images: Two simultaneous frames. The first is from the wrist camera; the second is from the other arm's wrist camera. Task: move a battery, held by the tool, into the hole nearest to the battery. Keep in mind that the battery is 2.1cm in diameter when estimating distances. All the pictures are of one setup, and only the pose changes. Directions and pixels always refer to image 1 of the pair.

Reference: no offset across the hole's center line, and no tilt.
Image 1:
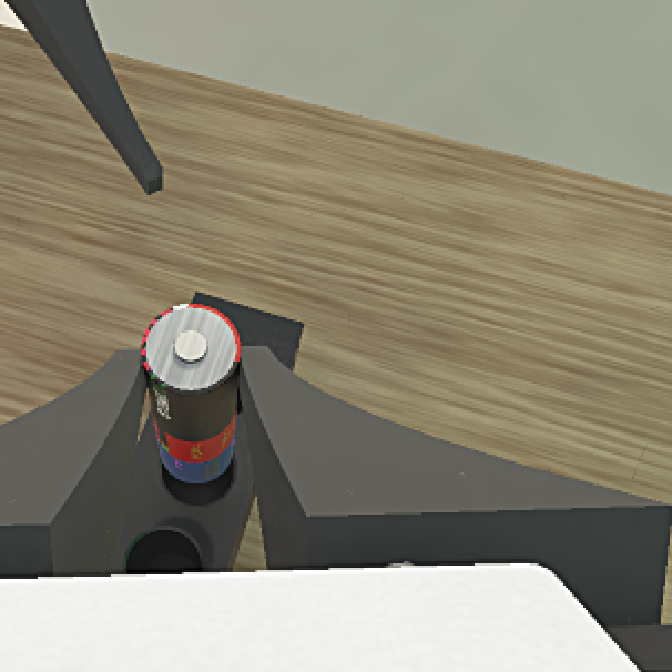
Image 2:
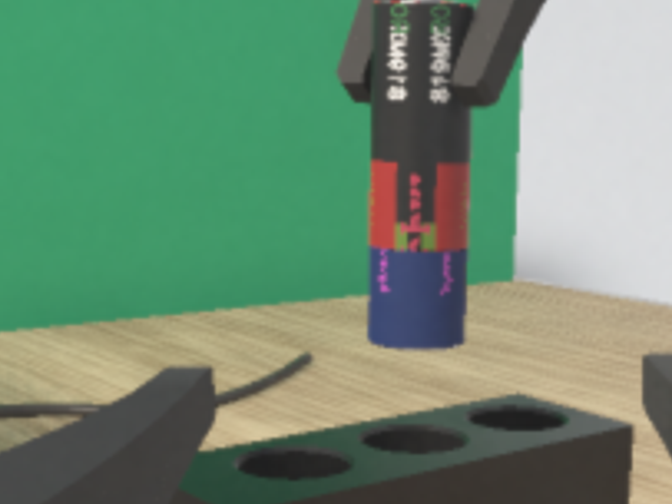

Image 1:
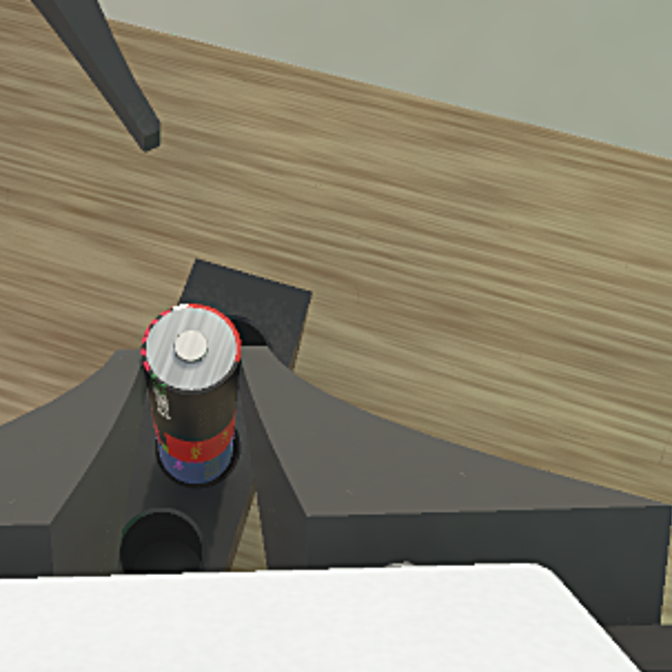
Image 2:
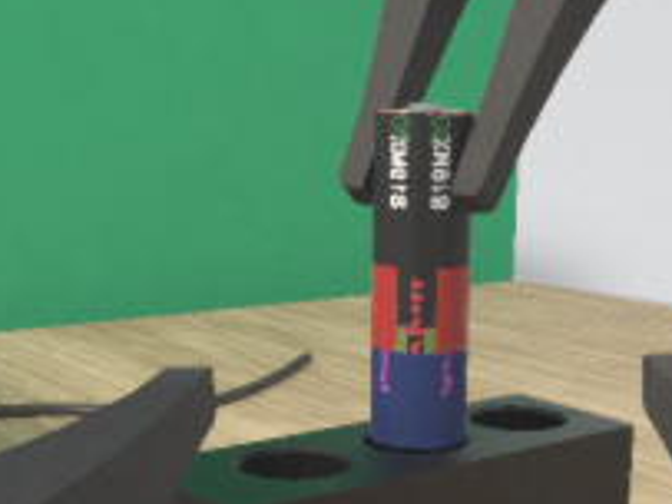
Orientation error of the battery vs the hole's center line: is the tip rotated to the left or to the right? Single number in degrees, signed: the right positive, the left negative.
0
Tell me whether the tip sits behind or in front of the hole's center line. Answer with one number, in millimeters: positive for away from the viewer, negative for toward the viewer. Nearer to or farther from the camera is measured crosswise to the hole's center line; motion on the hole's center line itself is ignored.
0
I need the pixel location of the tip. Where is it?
(195, 448)
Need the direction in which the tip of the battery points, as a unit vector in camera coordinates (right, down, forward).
[0.00, 0.40, 0.92]

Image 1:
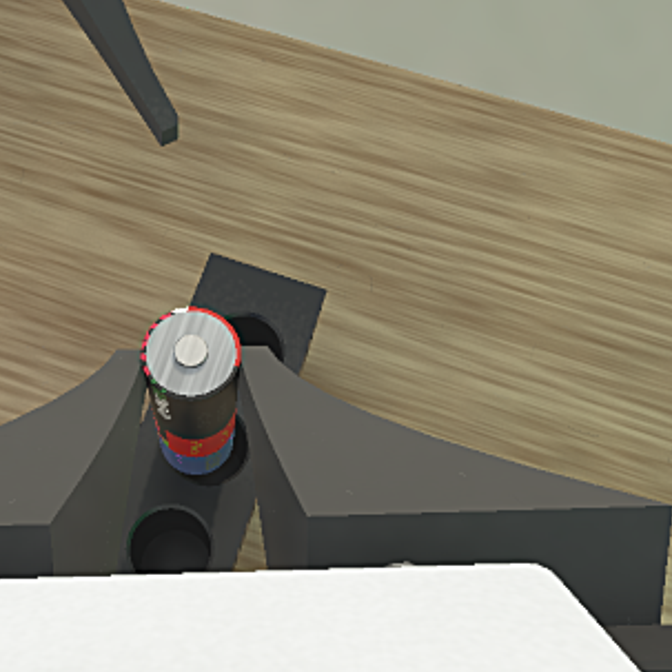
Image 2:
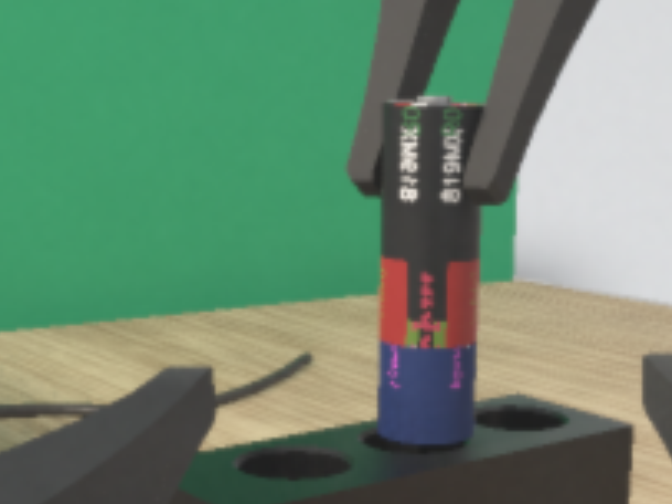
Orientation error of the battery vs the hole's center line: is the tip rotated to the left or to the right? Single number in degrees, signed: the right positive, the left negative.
0
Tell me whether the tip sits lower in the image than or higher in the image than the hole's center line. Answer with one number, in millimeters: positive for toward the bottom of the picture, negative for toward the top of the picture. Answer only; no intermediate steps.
-1
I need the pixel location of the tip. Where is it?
(196, 439)
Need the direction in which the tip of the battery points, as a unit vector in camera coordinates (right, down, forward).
[0.00, 0.35, 0.94]

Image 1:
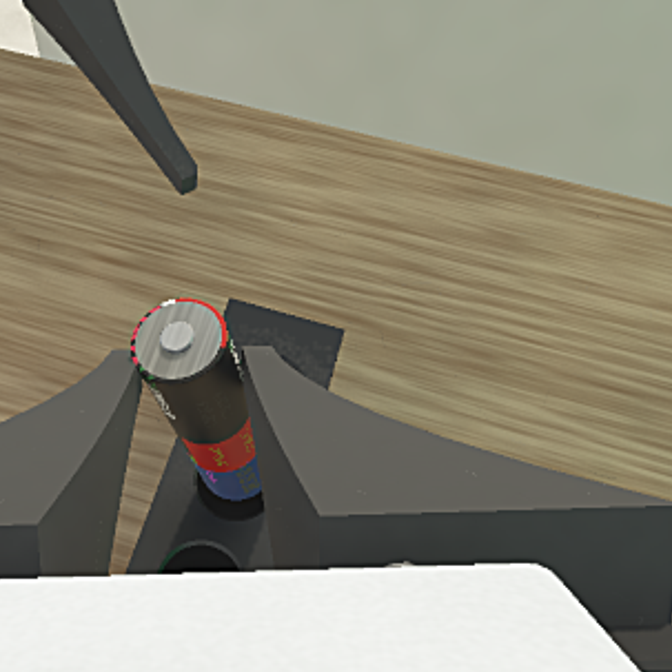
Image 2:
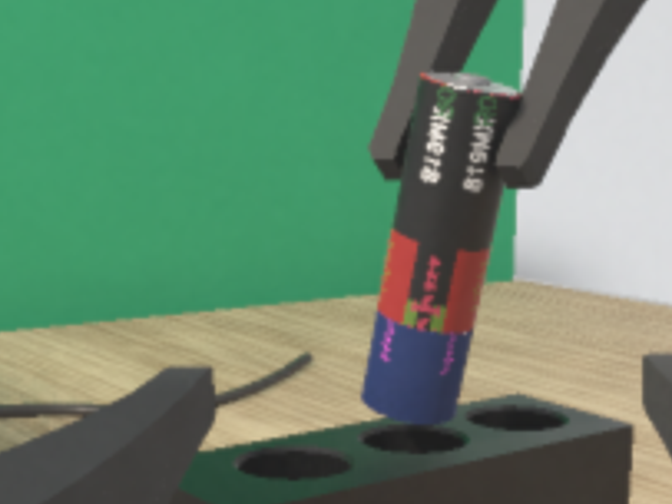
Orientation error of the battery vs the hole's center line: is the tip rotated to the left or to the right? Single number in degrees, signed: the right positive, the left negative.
+12
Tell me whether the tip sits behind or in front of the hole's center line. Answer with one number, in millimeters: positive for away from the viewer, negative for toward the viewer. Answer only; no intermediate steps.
+2
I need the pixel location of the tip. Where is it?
(238, 465)
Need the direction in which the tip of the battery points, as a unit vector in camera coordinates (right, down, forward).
[0.21, 0.48, 0.85]
